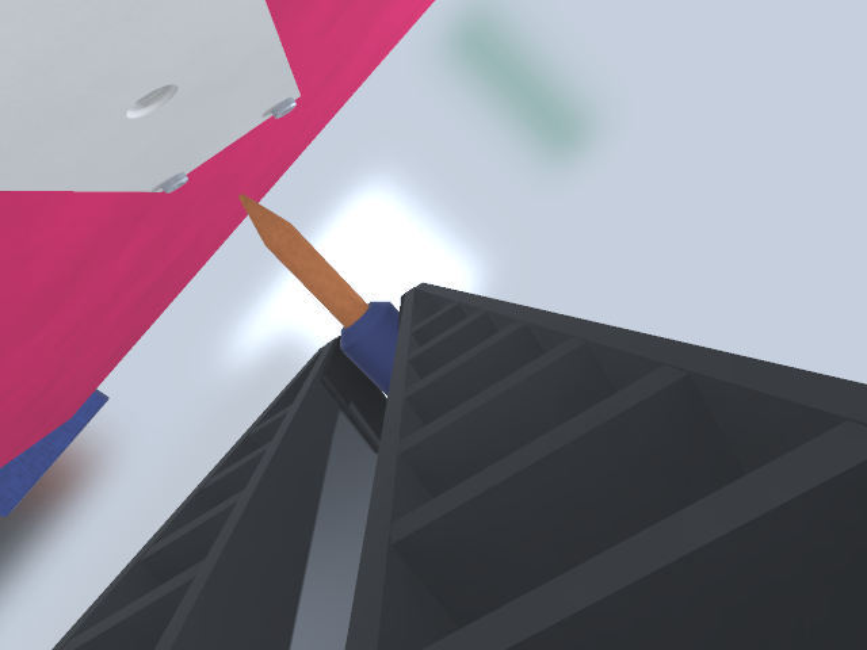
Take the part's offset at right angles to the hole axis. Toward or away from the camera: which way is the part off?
Away from the camera
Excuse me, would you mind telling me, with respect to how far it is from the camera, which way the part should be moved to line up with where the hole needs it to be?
Nearer the camera
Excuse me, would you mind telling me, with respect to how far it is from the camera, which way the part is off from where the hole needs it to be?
Too far from the camera
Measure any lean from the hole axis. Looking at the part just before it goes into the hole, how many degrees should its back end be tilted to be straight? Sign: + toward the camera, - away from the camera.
-3°
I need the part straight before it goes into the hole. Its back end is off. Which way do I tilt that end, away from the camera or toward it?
Away from the camera.
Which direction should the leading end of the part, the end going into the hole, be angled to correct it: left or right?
right
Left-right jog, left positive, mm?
2 mm
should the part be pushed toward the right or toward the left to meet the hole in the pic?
toward the left
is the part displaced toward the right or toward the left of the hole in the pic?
toward the right
